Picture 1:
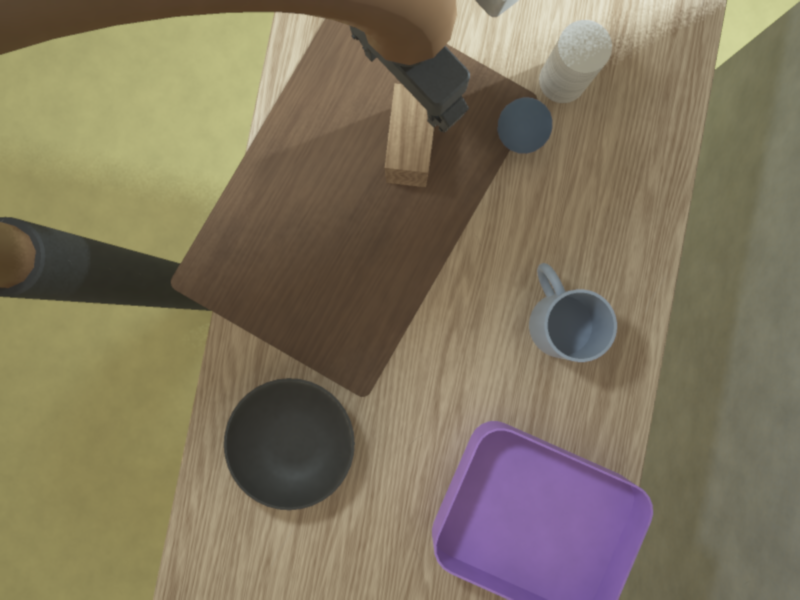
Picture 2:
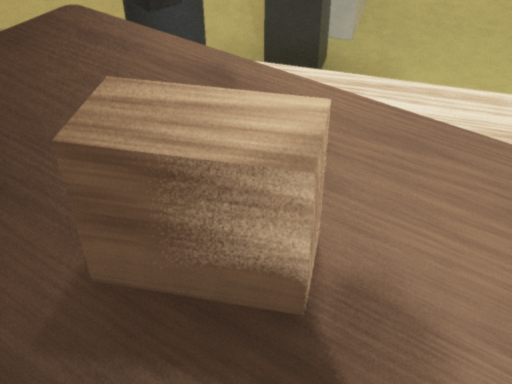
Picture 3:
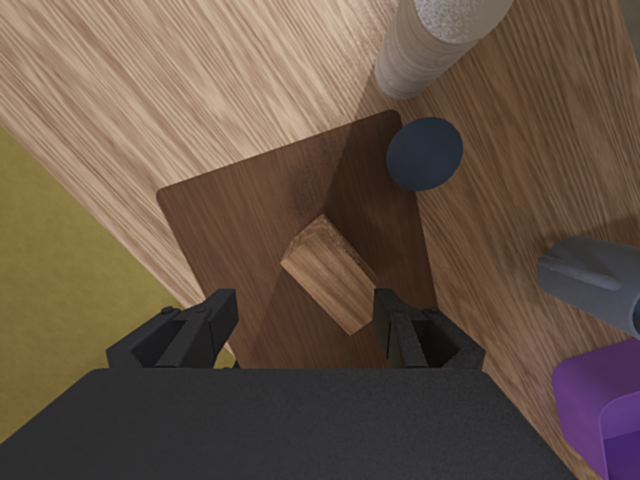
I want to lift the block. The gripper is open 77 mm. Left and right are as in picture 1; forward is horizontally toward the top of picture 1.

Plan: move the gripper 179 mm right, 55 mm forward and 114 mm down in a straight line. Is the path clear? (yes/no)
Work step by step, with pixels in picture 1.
Path of the gripper's tip: [407, 84] to [563, 73]
Height above the table: 123 mm to 9 mm
After 124 mm, a finger hits the ball at [528, 115].
Answer: no
